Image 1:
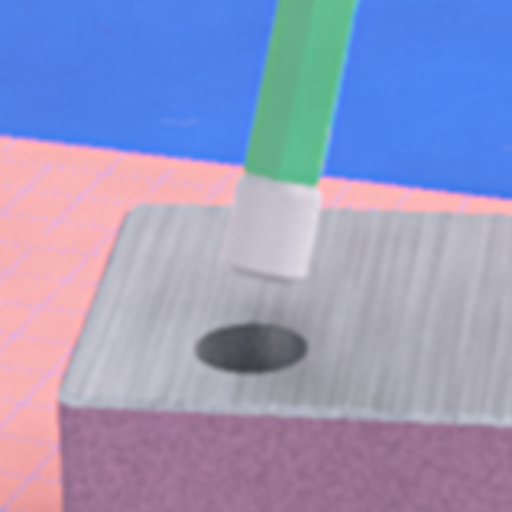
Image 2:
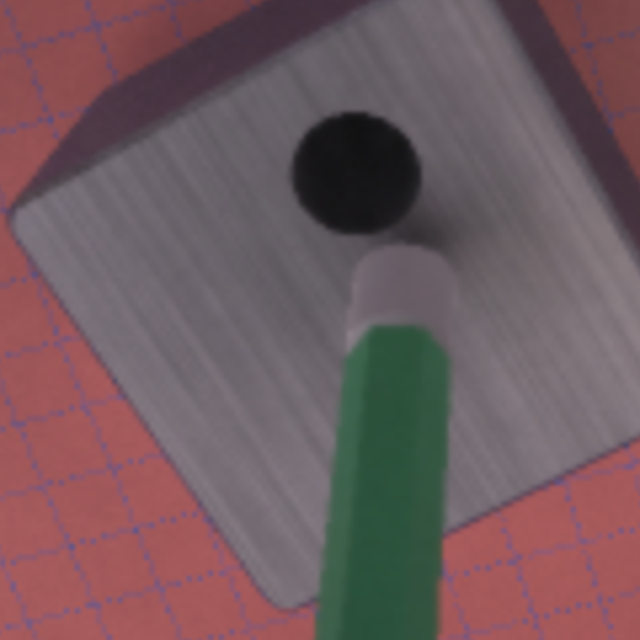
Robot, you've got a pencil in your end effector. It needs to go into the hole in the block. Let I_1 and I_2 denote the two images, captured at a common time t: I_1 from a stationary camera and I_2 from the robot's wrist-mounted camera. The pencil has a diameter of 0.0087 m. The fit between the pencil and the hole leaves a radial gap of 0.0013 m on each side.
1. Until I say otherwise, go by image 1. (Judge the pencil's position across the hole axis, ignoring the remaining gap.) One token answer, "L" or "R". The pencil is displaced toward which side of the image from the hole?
R

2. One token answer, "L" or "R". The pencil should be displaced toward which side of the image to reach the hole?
L

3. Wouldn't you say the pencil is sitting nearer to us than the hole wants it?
No

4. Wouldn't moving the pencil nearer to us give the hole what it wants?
Yes

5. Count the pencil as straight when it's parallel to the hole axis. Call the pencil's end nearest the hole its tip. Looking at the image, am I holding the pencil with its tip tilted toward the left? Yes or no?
Yes

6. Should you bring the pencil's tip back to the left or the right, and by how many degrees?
The right, 14°

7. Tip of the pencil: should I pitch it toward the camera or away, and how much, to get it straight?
Away, 17°
